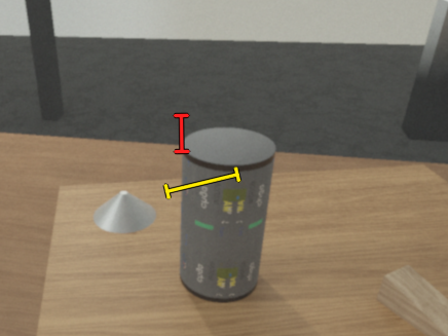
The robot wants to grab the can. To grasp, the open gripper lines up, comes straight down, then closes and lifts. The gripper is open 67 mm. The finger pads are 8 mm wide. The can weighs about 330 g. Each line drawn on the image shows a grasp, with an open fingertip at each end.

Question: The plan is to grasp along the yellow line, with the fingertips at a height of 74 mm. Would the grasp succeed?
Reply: No
